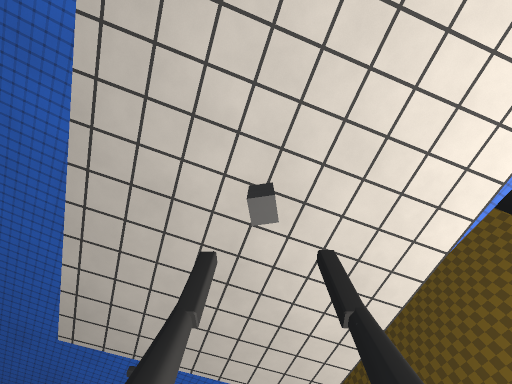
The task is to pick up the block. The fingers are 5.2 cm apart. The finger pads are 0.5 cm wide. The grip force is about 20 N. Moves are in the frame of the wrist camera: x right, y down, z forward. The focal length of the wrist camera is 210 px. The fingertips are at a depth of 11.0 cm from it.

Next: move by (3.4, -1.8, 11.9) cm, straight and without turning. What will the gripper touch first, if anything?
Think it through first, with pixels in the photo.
Path of the gripper's tip: (266, 256) to (291, 206)
Height above the table: 12.4 cm to 0.6 cm
After 9.0 cm, a finger hits the block at (258, 218).
Answer: The block
